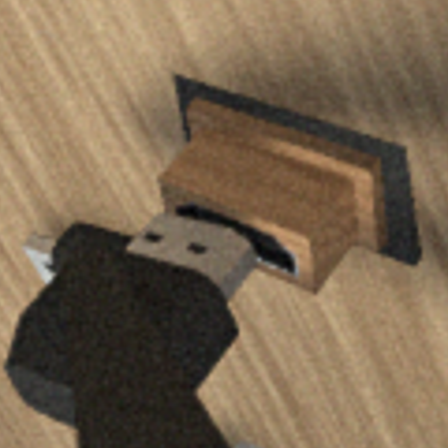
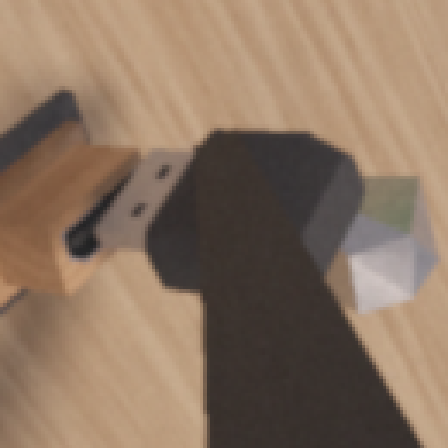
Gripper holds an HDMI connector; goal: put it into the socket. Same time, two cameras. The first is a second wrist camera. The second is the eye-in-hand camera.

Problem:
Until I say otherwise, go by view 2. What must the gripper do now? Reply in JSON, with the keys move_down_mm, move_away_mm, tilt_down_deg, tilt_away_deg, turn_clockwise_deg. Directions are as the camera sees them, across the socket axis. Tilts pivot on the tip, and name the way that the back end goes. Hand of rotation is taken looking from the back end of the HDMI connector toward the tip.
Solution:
{"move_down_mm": 2.5, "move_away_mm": -2.6, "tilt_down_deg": 0, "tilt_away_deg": 0, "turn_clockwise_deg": 14}
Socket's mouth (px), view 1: [234, 234]
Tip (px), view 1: [201, 233]
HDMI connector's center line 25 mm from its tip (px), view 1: [75, 387]
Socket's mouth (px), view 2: [105, 220]
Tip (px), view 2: [129, 201]
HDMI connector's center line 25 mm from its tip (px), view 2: [313, 217]
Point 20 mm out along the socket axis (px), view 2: [249, 235]
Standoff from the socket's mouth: 1.2 mm
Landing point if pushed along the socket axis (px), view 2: [121, 201]
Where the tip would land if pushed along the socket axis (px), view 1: [207, 226]
